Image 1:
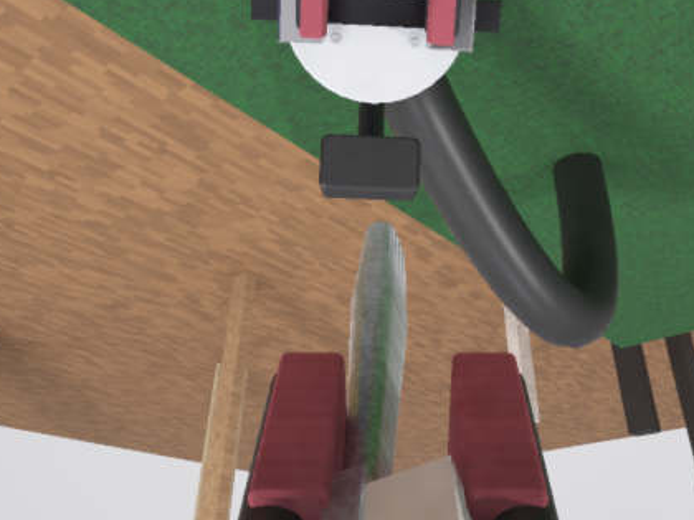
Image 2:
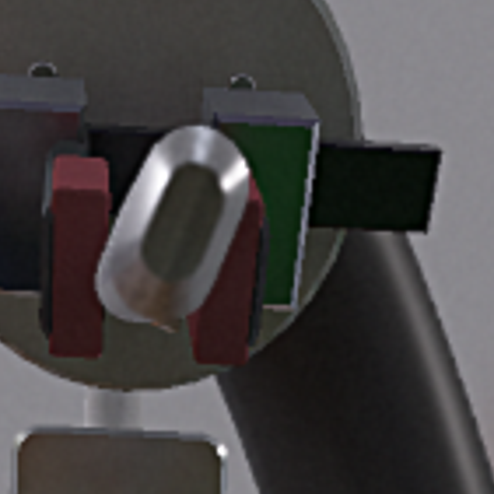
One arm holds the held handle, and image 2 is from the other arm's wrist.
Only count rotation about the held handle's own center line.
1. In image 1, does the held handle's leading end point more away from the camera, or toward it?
Away
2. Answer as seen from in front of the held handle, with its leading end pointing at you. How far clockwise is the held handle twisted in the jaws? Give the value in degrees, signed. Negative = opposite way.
21
